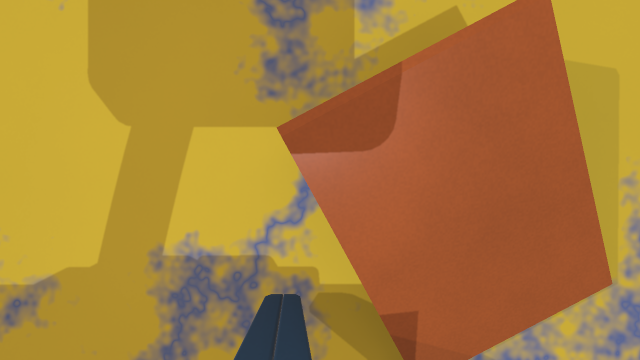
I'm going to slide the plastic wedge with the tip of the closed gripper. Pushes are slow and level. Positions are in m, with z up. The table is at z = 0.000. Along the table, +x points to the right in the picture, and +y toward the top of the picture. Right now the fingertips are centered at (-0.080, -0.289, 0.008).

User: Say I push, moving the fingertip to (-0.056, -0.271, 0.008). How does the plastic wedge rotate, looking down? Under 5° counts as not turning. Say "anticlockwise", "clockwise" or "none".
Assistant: none
